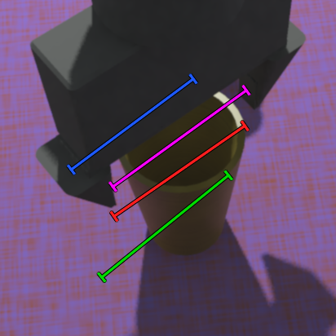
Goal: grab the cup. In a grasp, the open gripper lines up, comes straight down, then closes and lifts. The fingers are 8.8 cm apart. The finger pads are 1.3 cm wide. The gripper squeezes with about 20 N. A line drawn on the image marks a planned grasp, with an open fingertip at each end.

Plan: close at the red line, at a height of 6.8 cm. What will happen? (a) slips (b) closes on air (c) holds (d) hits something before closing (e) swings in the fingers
c
